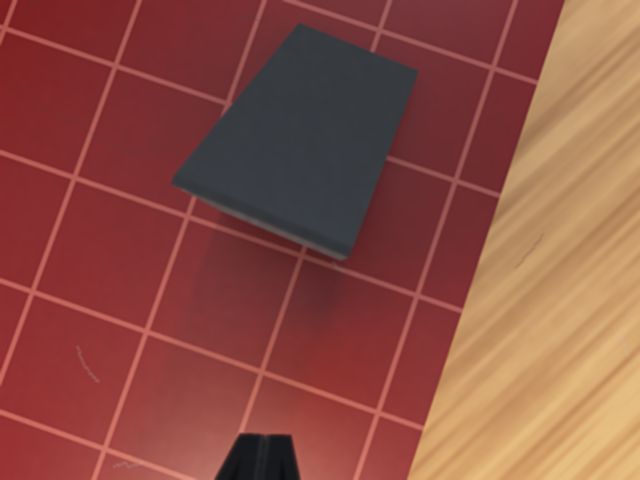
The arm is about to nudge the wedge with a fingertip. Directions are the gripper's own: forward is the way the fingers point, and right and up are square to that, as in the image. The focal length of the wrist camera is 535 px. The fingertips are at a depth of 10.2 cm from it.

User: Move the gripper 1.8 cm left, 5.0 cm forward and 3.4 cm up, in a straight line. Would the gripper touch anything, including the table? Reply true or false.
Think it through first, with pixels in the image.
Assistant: Path of the gripper's tip: (266, 465) to (213, 203)
Height above the table: 4.1 cm to 1.3 cm
After 5.1 cm, a finger hits the wedge at (239, 214).
Answer: true
